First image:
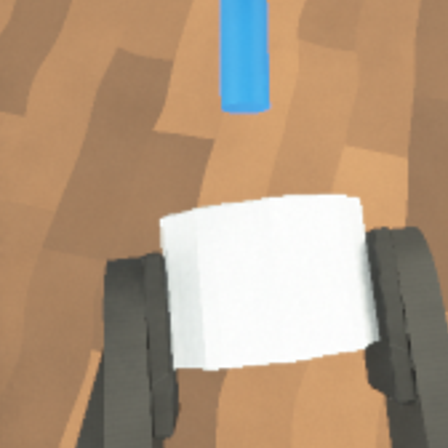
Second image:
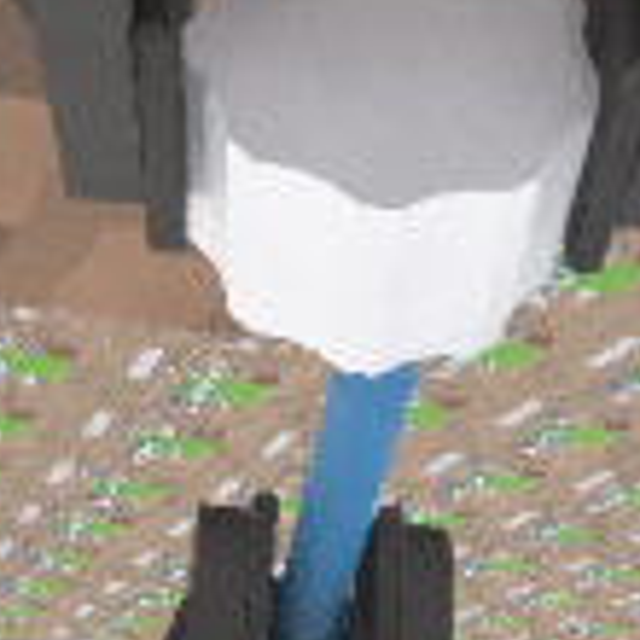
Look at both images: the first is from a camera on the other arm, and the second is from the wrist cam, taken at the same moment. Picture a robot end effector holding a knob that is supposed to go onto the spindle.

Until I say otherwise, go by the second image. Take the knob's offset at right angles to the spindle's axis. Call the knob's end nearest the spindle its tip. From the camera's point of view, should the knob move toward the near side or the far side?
Toward the near side.
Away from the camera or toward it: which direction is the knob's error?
Away from the camera.
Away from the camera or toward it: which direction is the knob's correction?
Toward the camera.
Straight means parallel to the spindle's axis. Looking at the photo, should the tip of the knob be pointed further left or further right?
It should be pointed further left.
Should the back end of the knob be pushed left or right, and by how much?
Right, 4°
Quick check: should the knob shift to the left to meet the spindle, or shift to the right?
It should shift to the right.
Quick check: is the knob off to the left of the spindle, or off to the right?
It's off to the left.
